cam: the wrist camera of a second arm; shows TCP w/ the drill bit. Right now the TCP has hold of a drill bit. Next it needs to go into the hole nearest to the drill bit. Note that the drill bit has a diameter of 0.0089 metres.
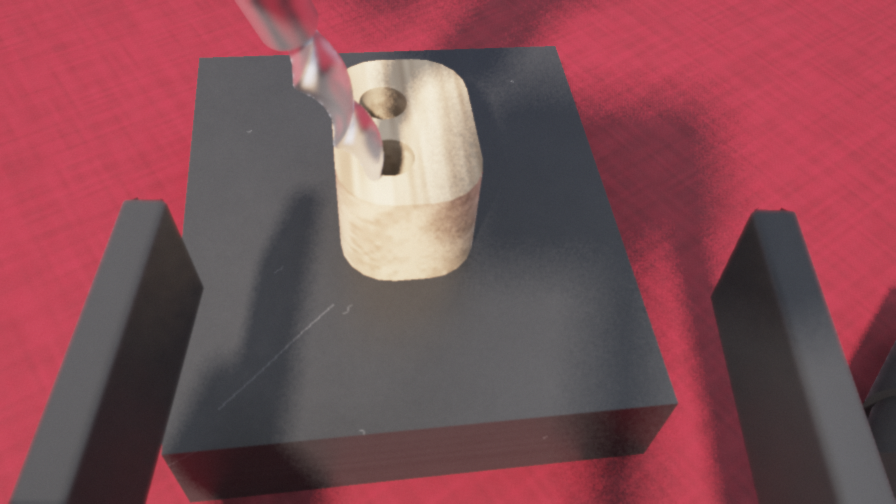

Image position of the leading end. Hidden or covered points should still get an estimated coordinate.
(370, 162)
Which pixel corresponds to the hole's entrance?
(389, 157)
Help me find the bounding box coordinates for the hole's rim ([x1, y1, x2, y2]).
[364, 139, 415, 176]
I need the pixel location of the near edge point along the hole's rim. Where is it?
(390, 176)
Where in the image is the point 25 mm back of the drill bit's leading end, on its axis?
(336, 104)
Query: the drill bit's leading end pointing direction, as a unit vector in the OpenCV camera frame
[0.14, 0.29, 0.95]
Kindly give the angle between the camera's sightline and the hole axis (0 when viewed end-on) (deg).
44°
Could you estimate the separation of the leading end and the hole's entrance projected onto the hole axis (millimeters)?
2 mm
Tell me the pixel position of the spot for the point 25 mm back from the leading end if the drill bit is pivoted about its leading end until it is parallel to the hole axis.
(368, 63)
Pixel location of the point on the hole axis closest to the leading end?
(389, 152)
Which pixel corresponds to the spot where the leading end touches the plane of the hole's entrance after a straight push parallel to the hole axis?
(371, 167)
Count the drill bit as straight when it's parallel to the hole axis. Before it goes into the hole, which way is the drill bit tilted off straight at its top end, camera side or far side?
Camera side
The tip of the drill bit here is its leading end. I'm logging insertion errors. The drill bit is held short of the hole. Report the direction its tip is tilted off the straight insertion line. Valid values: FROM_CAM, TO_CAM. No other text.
FROM_CAM
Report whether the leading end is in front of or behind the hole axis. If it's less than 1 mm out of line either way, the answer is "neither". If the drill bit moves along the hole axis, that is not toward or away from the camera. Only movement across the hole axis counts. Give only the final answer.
In front
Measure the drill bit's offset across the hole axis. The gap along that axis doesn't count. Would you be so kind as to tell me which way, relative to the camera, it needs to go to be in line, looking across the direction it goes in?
Away from the camera
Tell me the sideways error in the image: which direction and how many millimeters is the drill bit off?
Left, 4 mm
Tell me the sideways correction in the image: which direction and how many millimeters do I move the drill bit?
Right, 4 mm
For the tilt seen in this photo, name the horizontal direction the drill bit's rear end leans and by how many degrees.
Left, 13°
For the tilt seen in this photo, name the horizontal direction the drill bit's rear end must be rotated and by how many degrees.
Right, 13°
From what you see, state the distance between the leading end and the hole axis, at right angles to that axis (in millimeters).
5 mm
